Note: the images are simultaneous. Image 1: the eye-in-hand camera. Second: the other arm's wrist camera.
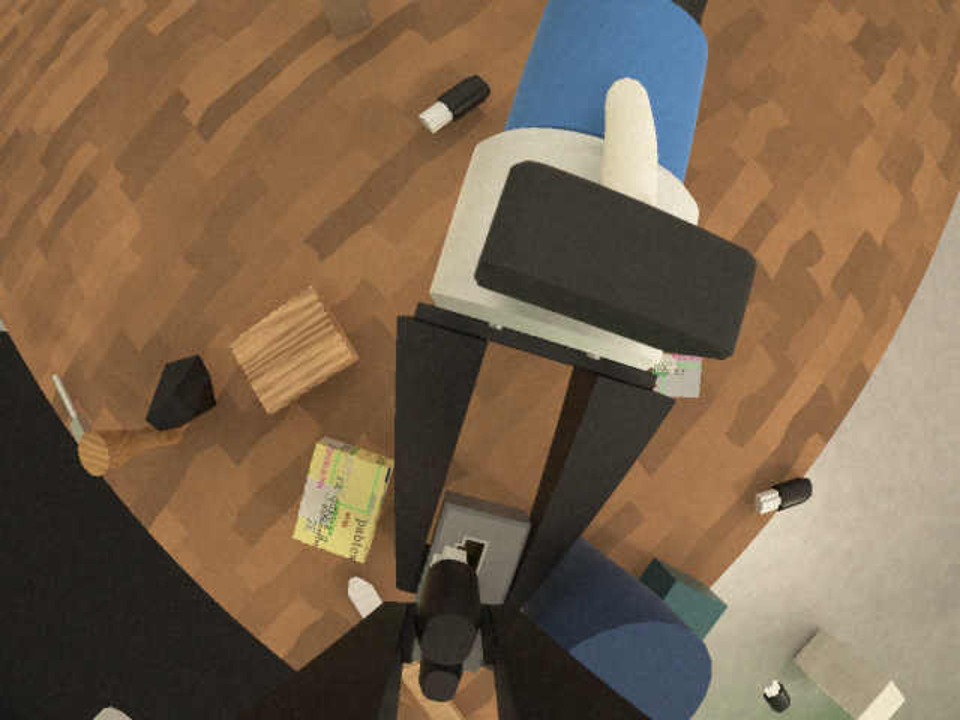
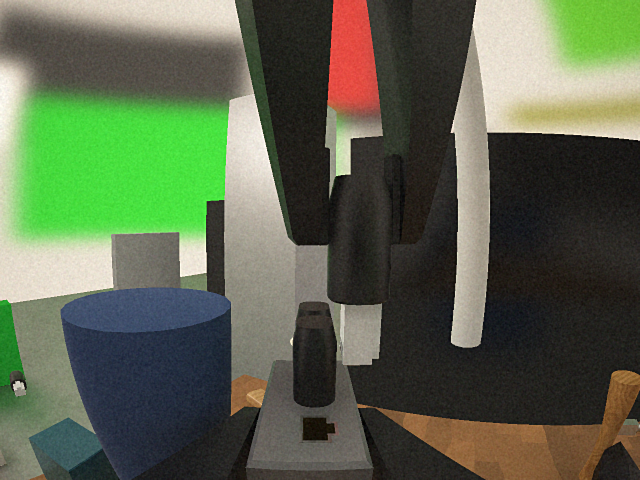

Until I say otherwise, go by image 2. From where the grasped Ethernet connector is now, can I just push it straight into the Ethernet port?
Not yet. Shift the grasped Ethernet connector 9.8 mm left and 5.7 mm to the far side. Then slide it straight in.
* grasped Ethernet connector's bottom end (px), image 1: [449, 564]
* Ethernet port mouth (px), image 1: [471, 556]
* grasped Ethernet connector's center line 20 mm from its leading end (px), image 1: [449, 595]
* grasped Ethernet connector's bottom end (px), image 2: [354, 355]
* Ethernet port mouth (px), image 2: [315, 428]
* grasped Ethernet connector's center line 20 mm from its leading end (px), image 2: [357, 275]
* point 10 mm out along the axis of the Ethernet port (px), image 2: [315, 400]
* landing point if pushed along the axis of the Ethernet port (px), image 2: [349, 441]
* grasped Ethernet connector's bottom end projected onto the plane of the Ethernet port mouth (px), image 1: [450, 533]

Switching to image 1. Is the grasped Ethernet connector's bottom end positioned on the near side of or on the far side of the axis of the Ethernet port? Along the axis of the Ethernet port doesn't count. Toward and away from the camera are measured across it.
near side

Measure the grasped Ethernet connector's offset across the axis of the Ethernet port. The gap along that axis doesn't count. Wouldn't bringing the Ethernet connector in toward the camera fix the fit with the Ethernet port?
No

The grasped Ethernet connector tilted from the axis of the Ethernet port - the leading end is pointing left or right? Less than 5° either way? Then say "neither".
neither
